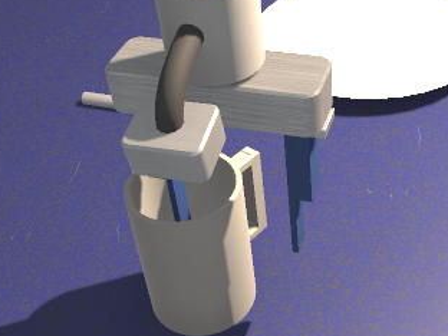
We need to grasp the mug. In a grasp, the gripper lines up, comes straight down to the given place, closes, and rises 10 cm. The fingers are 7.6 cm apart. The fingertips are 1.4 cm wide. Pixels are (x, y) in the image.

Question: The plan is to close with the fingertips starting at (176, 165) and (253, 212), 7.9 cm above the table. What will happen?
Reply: It's held firmly, and lifts cleanly.
